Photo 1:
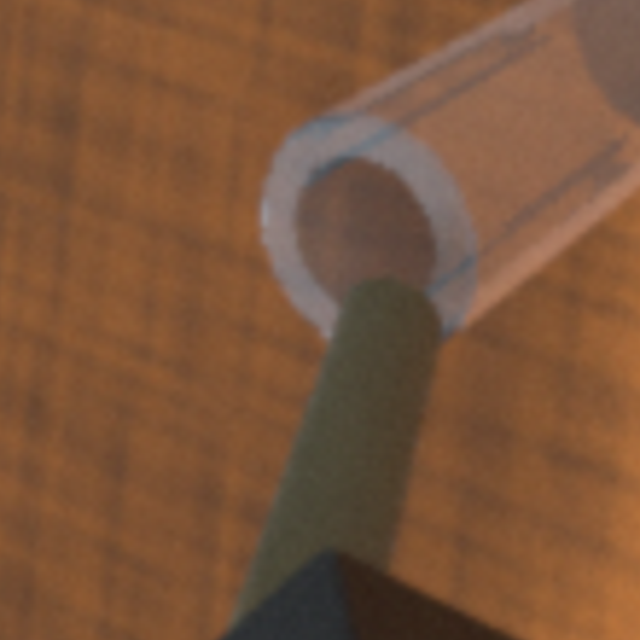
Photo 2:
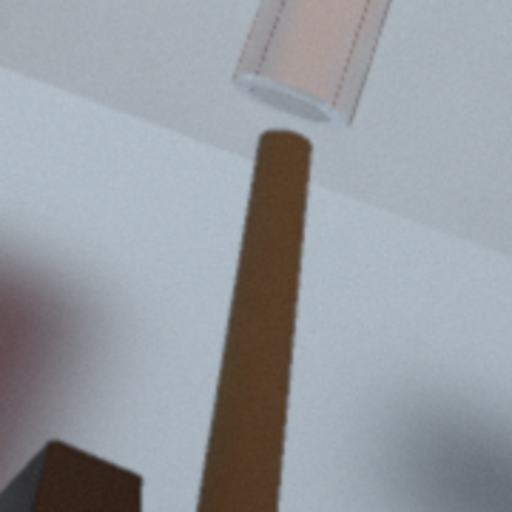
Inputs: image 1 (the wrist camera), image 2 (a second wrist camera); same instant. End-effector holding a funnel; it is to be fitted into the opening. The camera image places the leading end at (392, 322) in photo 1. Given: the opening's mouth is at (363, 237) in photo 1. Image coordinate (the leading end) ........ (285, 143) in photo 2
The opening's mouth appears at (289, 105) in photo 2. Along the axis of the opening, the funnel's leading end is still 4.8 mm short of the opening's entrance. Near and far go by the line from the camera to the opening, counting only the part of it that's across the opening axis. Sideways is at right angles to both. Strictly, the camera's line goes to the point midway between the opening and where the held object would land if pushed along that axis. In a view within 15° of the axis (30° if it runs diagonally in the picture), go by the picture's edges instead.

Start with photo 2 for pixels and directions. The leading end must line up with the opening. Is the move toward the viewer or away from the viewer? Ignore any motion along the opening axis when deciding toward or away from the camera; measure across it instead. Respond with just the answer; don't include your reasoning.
away
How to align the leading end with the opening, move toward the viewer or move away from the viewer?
away
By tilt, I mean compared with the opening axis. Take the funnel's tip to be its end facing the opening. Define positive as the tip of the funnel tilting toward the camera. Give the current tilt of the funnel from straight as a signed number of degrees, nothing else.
-19
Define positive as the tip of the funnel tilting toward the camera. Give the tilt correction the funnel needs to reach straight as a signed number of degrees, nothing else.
19
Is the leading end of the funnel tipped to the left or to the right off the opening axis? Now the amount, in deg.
10° left
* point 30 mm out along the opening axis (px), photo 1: (62, 438)
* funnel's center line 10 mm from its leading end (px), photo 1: (354, 452)
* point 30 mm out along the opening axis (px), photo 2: (185, 402)
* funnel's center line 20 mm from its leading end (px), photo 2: (258, 349)
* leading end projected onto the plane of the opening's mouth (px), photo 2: (300, 98)
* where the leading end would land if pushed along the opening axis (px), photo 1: (430, 293)
